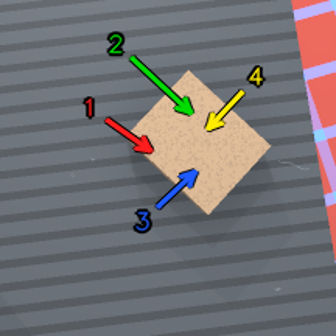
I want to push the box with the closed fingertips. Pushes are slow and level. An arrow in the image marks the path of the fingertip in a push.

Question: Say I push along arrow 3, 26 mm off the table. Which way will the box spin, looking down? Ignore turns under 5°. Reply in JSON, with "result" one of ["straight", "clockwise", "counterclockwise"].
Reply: {"result": "counterclockwise"}
